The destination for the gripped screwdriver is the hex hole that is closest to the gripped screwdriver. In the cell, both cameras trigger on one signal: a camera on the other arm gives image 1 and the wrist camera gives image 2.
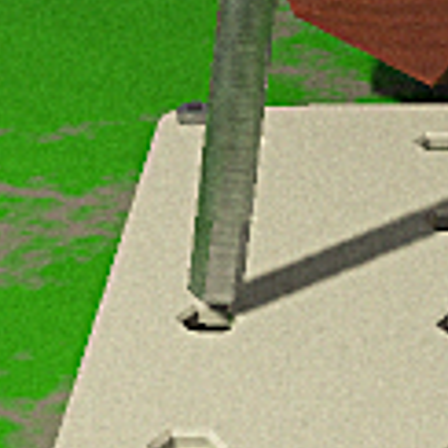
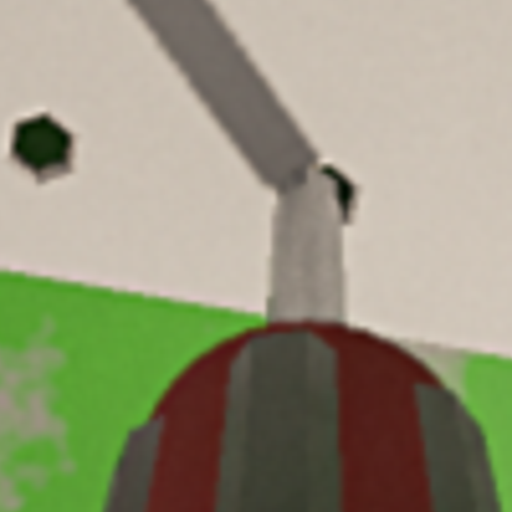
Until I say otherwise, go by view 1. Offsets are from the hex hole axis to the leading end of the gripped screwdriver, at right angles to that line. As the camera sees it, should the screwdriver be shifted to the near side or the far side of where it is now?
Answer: the near side
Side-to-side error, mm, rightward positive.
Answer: 1 mm
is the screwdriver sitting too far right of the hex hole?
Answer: yes
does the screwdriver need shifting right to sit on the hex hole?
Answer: no
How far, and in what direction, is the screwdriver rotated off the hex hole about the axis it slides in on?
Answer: 10.6 degrees counterclockwise
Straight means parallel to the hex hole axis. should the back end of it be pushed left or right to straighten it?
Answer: left
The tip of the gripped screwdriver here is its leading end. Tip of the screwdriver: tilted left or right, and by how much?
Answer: Left by 8.5°
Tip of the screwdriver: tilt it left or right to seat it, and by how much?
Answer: Right by 8.5°
